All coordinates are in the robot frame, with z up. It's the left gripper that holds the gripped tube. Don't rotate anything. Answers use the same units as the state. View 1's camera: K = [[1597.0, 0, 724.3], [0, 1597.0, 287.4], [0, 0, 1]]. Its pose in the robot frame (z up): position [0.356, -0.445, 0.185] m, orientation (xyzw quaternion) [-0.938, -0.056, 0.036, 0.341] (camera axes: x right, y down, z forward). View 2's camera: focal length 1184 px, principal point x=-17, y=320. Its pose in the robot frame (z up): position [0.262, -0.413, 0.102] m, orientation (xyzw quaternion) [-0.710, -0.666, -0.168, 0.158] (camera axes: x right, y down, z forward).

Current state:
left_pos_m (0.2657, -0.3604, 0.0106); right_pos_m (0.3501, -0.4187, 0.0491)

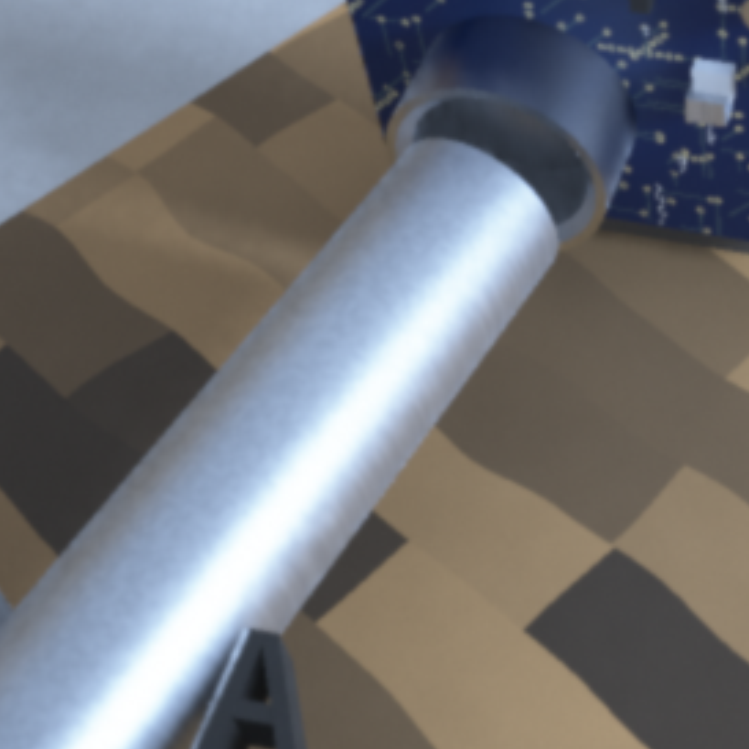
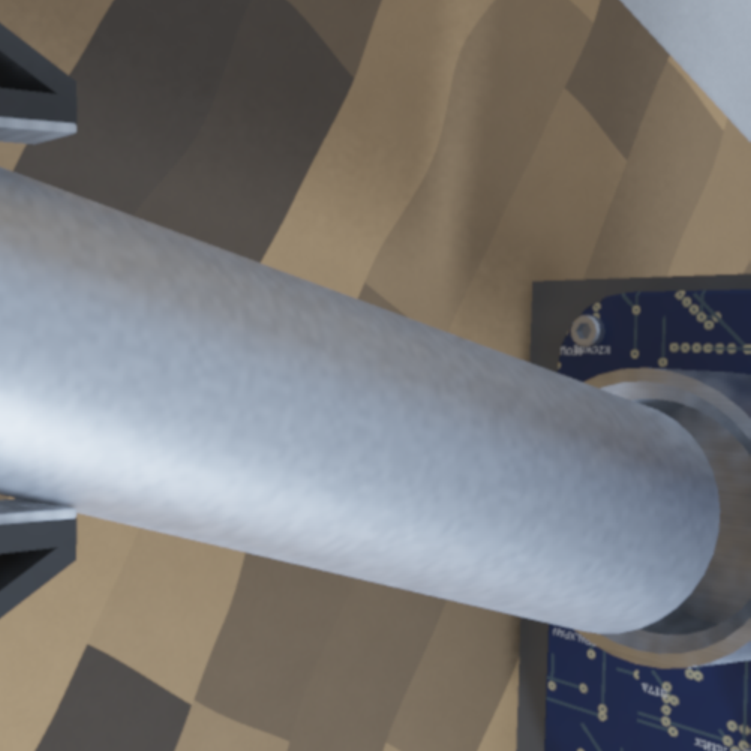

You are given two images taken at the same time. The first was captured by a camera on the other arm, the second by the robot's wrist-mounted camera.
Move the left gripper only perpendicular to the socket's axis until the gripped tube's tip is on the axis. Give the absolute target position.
(0.2659, -0.3604, 0.0108)
